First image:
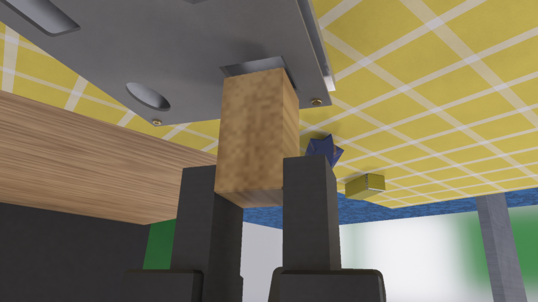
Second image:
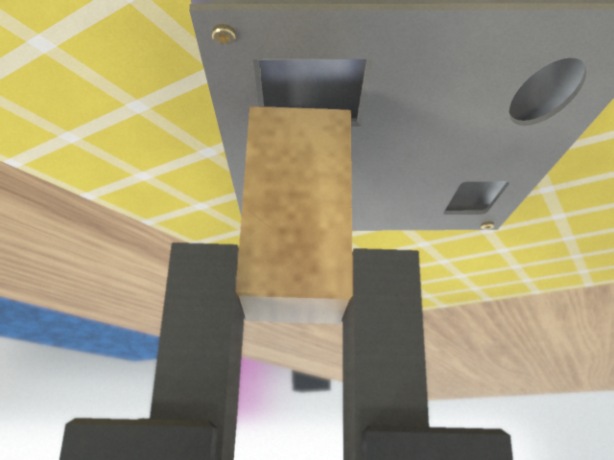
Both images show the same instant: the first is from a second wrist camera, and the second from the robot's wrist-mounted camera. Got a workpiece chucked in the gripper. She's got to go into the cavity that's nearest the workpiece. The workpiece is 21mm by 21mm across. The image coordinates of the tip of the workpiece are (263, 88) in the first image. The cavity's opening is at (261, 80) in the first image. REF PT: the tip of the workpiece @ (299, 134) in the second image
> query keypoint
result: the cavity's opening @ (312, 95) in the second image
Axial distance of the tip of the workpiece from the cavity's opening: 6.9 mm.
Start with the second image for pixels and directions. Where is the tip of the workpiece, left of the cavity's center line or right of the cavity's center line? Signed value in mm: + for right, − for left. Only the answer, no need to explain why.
-3.0
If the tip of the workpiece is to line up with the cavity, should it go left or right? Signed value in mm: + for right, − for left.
3.0
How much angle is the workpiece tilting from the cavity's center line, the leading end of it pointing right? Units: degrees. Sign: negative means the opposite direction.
2
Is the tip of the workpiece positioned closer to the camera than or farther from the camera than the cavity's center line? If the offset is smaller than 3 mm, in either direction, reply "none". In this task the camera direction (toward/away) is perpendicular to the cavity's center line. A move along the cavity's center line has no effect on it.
Farther
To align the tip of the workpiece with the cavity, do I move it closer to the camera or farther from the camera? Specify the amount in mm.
Closer, 4.6 mm
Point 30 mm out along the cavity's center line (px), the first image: (256, 153)
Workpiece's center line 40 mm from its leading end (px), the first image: (259, 197)
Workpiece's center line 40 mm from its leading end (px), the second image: (293, 307)
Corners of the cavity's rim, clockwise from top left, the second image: (258, 62), (367, 62), (356, 123), (265, 124)
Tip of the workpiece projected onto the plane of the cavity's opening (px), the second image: (299, 108)
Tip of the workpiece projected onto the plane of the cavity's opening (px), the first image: (264, 72)
